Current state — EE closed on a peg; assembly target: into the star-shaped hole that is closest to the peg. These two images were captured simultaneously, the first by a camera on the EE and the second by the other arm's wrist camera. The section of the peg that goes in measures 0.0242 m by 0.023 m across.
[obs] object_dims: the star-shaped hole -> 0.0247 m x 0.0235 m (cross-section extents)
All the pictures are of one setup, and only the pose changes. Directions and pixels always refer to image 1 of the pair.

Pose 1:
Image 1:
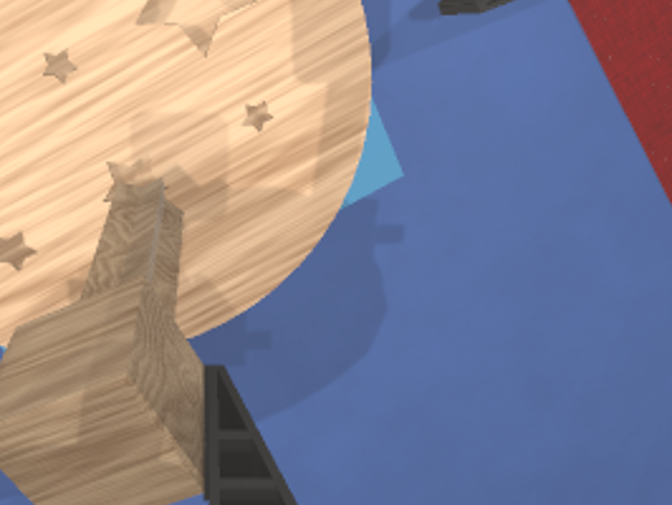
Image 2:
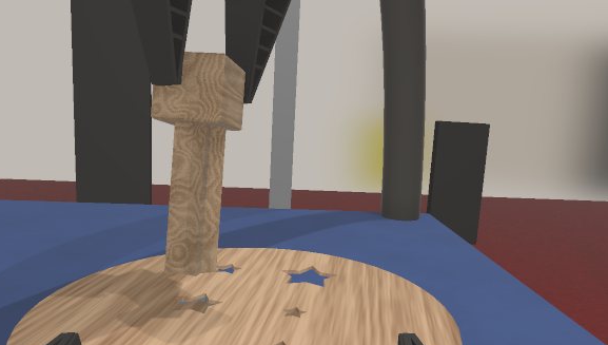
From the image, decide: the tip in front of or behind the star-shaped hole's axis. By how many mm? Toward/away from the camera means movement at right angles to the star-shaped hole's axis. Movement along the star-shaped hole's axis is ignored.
1.8 mm behind
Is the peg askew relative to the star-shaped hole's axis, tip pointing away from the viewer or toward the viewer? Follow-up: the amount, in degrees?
4.5° toward
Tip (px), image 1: [146, 206]
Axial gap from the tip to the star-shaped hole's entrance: 16.9 mm

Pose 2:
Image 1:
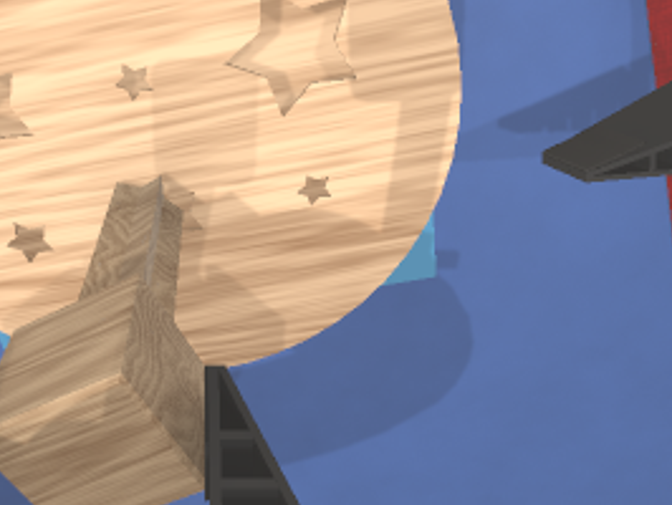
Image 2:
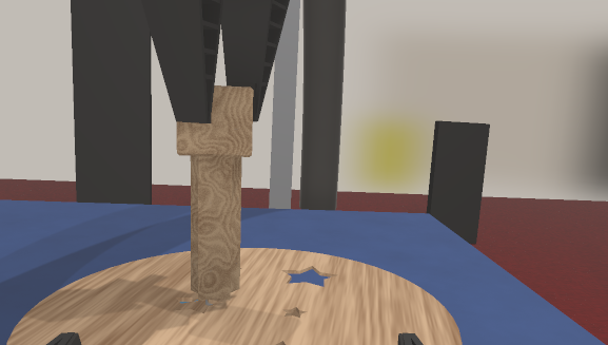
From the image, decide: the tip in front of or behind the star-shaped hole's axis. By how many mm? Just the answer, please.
4.3 mm in front
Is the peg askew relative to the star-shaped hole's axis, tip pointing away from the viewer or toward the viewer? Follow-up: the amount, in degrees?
1.0° toward
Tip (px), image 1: [145, 206]
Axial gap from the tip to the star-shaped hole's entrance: 3.6 mm
